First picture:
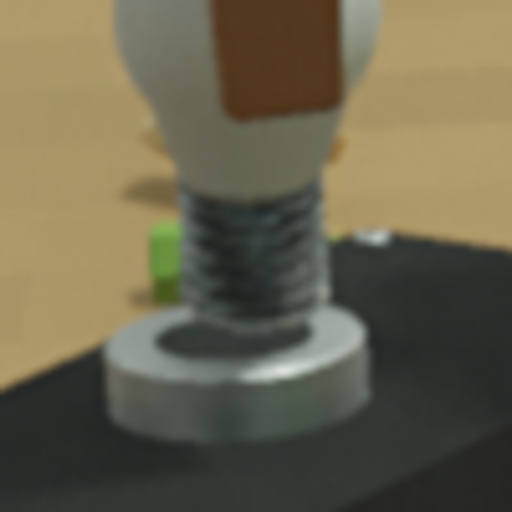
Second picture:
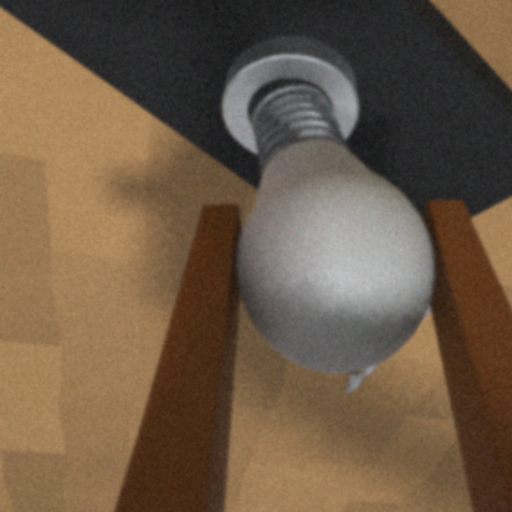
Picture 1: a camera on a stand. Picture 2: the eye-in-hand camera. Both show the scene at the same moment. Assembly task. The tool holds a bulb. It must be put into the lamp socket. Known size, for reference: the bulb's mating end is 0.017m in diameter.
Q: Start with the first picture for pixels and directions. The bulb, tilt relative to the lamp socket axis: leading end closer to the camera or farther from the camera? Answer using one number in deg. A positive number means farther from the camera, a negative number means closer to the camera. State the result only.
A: 11

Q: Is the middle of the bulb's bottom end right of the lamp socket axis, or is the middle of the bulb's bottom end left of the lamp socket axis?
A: right

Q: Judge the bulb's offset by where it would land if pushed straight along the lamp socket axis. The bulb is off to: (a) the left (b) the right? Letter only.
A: b
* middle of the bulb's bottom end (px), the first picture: (254, 299)
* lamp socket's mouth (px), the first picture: (234, 336)
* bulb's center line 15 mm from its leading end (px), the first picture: (251, 179)
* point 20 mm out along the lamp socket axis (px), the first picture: (222, 165)
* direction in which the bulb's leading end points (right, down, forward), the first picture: [0.03, 0.93, 0.37]
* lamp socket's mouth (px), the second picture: (290, 112)
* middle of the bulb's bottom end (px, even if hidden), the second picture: (291, 116)
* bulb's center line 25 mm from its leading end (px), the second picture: (318, 209)
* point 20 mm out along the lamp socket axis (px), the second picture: (288, 182)
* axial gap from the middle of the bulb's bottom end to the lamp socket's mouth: 4.2 mm
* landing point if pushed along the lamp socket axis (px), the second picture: (292, 103)
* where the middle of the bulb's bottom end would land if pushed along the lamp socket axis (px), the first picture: (257, 335)
